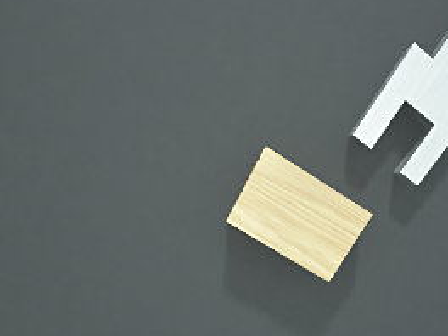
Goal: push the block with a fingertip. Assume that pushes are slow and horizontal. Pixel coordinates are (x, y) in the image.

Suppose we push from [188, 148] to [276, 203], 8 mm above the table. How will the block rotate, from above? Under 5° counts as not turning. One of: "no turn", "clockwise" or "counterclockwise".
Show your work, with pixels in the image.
In the image, it goes mostly right.
The center of mass is at [296, 216].
The push's line passes through the center of mass.
Pushing right, through the center of mass, slides it with almost no turn.
Answer: no turn
